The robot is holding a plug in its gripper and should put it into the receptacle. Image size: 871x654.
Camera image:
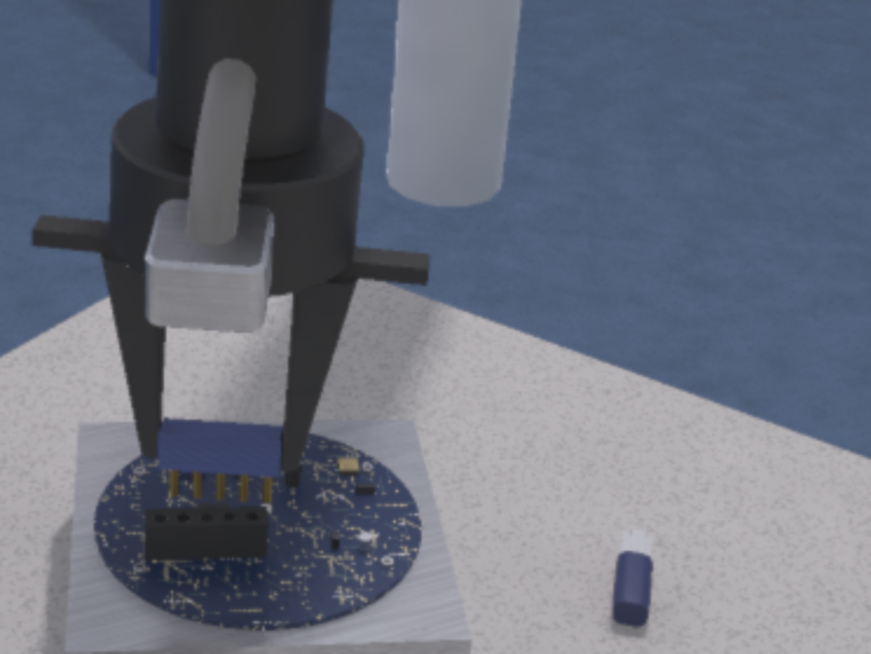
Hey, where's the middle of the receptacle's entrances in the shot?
[206, 516]

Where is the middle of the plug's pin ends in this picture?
[220, 497]

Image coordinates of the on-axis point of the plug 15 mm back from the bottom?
[221, 461]

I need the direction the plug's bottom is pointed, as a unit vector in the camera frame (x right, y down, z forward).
[-0.06, 0.90, 0.42]

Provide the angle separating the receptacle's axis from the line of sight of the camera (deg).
54

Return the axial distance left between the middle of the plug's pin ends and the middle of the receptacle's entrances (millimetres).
12.4

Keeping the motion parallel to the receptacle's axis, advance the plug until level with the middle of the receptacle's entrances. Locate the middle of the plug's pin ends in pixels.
[219, 527]

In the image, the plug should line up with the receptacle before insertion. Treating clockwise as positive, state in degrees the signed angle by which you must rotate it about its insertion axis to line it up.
-10°

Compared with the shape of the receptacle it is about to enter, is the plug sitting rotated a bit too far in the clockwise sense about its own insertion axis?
Yes

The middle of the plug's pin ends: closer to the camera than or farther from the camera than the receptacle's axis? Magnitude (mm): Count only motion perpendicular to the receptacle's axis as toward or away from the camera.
6.0 mm closer

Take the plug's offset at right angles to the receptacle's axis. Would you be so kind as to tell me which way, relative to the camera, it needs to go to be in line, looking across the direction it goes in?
Away from the camera

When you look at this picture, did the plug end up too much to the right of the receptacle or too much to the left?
right

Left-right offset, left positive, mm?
-4.5 mm
